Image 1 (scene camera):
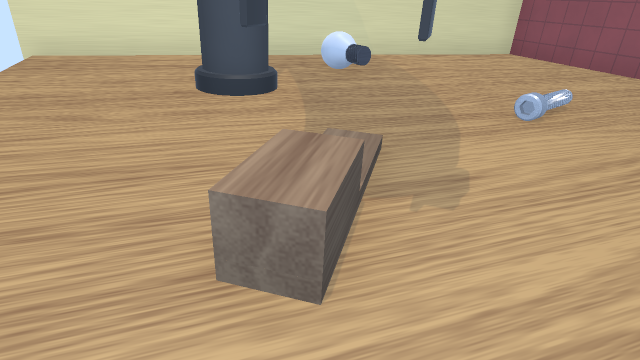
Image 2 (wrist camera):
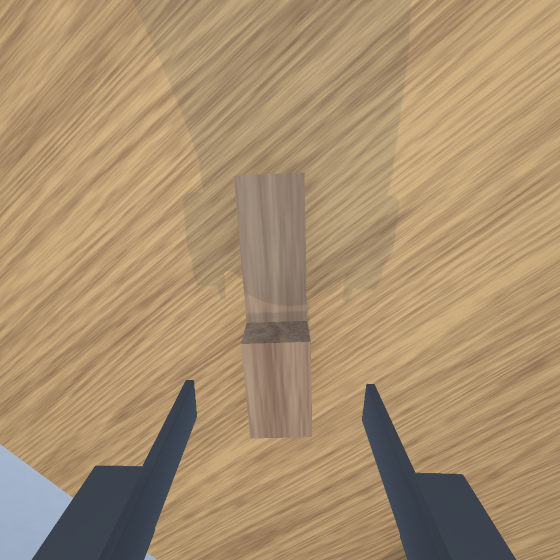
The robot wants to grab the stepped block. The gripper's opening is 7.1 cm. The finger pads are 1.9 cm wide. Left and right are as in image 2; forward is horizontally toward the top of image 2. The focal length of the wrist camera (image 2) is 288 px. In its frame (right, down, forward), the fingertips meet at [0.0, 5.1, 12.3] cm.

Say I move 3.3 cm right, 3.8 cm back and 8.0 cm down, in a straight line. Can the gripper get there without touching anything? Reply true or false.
false

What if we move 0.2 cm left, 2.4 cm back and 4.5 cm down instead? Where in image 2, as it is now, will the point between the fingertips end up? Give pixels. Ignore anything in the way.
[277, 379]

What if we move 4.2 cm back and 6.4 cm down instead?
[280, 385]

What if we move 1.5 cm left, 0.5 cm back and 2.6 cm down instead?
[250, 371]

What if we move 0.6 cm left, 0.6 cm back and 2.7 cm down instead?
[269, 373]

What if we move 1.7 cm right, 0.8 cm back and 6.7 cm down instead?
[306, 337]

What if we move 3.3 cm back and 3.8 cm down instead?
[280, 401]

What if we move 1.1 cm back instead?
[279, 420]
